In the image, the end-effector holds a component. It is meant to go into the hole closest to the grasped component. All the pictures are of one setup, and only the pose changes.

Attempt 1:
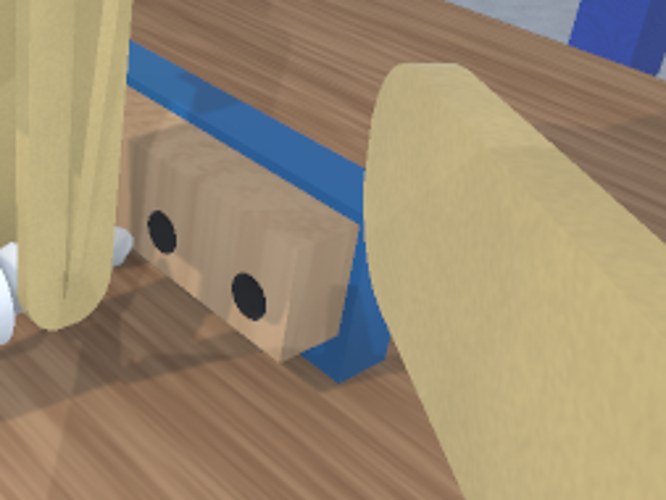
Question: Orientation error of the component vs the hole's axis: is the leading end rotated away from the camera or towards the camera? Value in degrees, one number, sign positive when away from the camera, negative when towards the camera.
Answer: 1

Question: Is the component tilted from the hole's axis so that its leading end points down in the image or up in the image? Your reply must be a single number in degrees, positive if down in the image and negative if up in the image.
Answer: -1

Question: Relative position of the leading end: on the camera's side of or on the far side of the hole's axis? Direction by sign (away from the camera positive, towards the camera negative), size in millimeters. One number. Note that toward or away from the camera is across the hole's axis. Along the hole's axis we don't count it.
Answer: -1.2

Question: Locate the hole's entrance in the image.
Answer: (161, 232)

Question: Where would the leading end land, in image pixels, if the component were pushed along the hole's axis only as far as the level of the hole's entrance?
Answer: (162, 226)

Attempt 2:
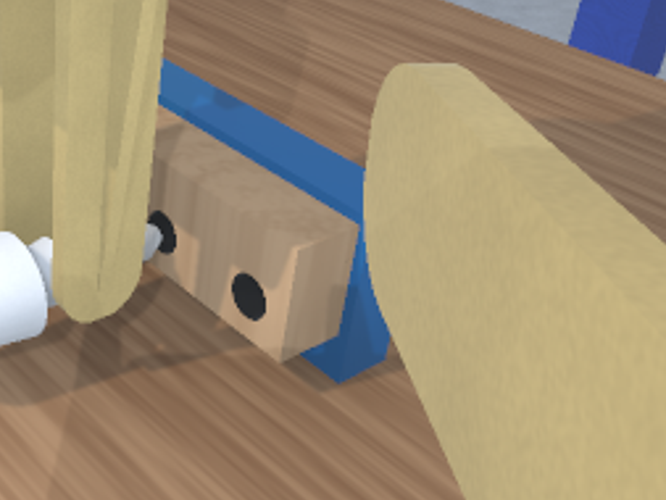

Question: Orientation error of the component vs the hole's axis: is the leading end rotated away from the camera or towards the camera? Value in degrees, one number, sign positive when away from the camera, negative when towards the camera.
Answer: 0

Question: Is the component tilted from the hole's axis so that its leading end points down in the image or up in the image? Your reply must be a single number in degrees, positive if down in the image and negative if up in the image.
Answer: 0

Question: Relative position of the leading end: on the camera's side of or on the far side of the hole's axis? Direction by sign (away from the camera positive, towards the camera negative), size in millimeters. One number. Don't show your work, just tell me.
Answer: 0.0

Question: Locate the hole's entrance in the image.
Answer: (161, 232)

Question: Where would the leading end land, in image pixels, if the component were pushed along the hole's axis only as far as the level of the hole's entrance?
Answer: (161, 232)

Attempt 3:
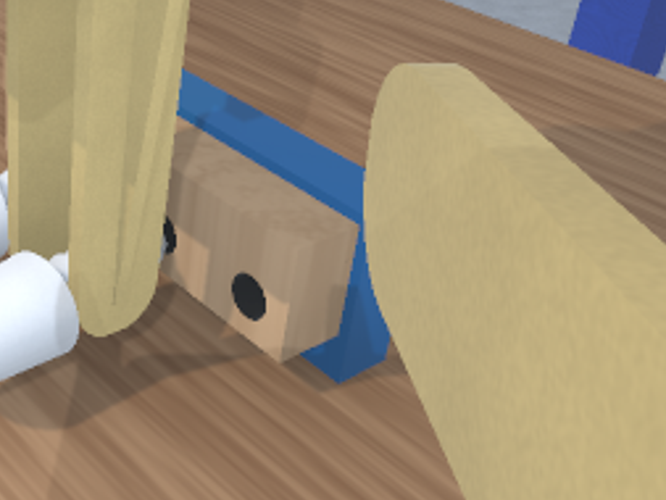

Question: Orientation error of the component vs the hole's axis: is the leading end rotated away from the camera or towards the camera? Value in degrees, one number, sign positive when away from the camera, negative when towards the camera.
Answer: 8

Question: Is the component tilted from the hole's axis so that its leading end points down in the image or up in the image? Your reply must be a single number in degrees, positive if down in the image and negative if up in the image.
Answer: -6

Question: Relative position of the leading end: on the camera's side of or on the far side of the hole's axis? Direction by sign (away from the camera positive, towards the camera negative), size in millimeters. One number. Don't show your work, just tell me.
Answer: 1.4

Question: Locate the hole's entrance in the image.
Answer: (161, 232)

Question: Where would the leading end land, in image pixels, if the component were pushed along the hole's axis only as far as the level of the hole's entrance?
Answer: (161, 240)

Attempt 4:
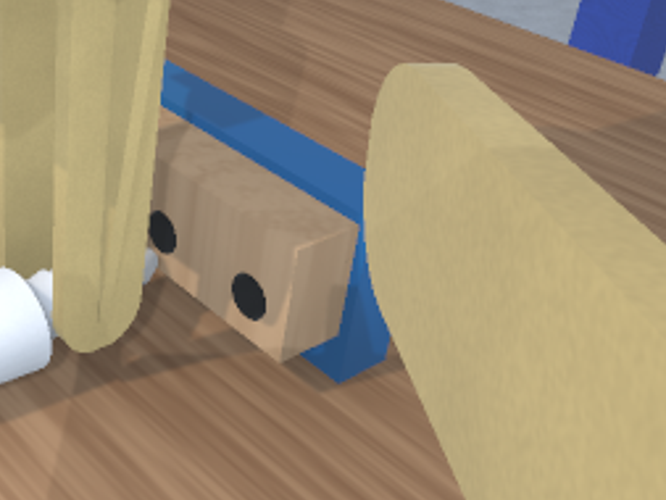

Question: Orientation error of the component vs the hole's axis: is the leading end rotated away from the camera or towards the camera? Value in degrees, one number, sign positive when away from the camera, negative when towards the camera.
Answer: 0

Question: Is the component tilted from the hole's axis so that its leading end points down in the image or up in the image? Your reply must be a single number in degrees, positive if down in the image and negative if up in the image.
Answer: -4

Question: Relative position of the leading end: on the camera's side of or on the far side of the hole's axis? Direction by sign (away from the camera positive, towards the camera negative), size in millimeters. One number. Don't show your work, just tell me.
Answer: 4.0

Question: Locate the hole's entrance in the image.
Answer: (161, 232)

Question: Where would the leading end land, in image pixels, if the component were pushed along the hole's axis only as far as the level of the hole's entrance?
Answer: (160, 254)
